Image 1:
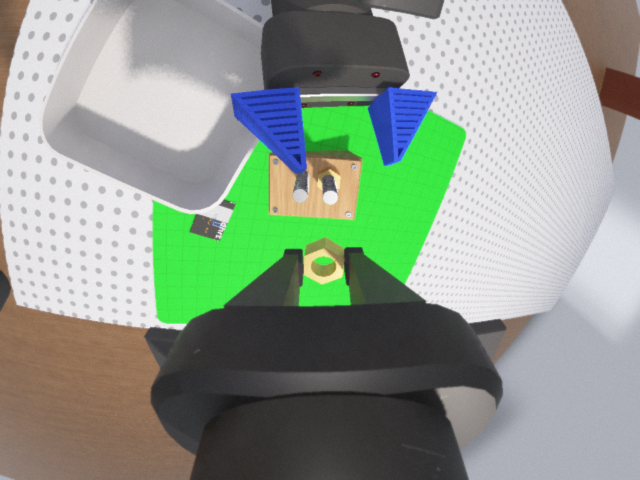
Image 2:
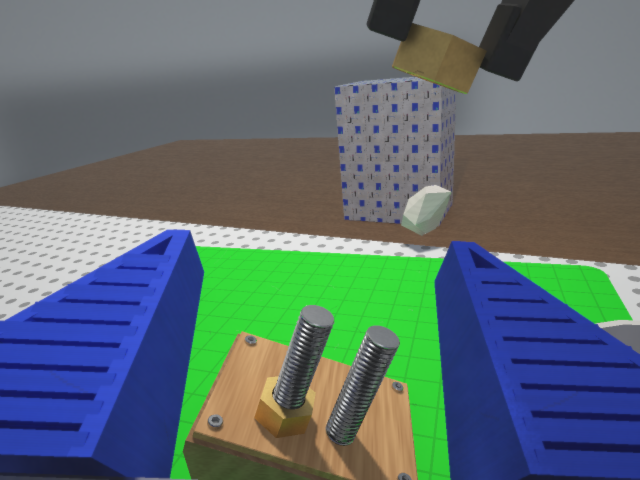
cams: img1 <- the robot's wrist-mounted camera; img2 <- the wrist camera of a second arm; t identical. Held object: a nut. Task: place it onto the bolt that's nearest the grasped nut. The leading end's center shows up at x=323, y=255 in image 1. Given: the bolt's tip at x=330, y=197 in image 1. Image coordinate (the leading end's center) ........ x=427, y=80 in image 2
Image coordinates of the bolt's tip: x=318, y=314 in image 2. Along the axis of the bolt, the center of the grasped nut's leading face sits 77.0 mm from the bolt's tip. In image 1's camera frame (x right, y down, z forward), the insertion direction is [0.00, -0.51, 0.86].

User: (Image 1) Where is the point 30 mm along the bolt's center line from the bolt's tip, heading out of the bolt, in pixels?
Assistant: x=332, y=214
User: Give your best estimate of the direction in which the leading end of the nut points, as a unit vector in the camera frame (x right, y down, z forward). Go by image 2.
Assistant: [-0.32, 0.86, 0.40]
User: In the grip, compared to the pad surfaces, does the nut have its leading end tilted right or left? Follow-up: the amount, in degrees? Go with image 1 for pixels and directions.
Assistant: 1 deg right
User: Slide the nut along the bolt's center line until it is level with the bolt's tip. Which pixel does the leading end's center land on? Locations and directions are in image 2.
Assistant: x=335, y=318
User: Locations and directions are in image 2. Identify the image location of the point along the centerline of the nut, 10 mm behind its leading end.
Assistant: x=444, y=39
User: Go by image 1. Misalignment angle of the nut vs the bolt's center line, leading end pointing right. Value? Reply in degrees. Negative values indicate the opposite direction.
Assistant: +1
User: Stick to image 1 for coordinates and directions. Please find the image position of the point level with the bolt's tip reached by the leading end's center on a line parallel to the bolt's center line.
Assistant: x=322, y=198
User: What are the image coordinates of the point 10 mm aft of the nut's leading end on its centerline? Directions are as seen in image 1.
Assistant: x=323, y=266
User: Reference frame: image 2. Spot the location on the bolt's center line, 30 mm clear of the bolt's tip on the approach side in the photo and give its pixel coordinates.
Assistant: x=347, y=235
